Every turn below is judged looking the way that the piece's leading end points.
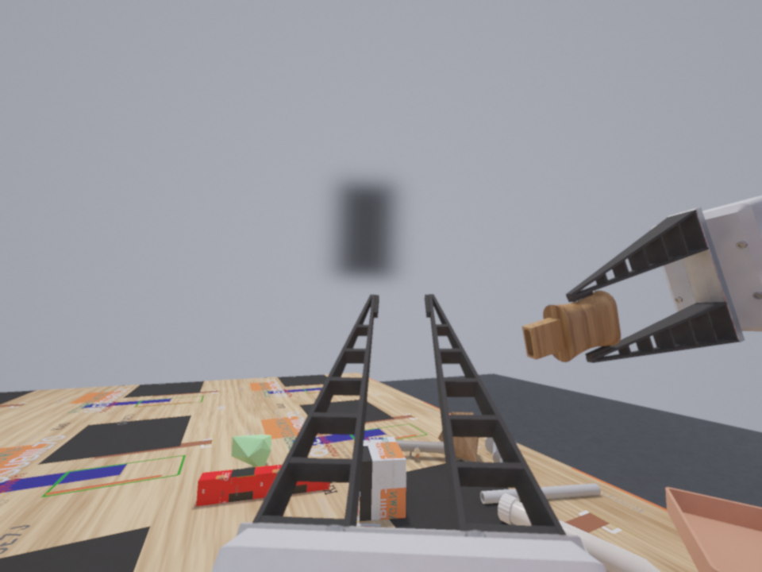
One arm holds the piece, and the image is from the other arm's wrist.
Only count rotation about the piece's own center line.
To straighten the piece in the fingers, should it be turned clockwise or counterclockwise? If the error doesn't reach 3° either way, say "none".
clockwise
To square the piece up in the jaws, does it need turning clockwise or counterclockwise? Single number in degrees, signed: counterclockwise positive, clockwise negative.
-7.6
